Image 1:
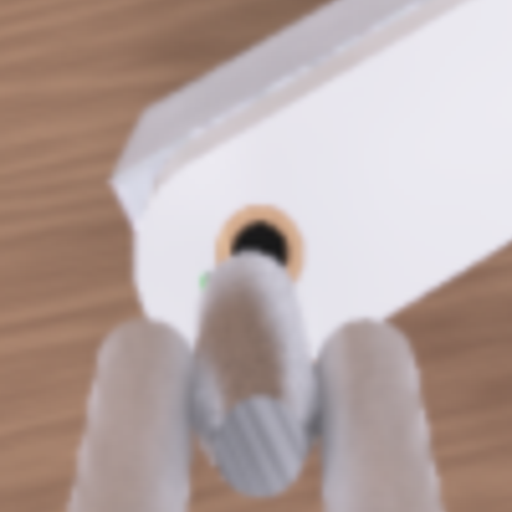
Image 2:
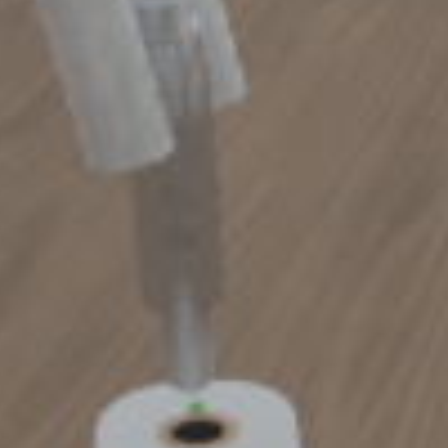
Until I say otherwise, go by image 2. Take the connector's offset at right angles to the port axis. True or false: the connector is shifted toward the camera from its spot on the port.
False
